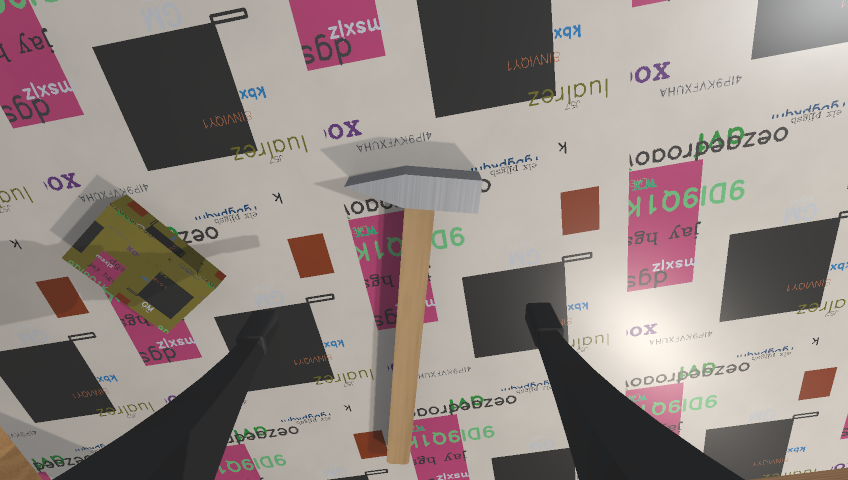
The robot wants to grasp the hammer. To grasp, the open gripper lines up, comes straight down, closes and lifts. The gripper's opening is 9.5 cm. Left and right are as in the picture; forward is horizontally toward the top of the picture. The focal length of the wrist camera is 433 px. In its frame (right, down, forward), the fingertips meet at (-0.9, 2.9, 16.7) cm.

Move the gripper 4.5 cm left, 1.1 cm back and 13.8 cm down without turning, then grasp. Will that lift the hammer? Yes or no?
No

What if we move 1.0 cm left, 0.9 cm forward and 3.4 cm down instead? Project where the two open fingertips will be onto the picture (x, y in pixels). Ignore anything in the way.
(275, 258) and (487, 252)

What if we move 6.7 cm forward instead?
(250, 144) and (545, 135)

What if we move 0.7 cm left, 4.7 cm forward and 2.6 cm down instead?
(264, 181) and (504, 174)

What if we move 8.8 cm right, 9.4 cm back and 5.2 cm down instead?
(478, 401) and (641, 397)
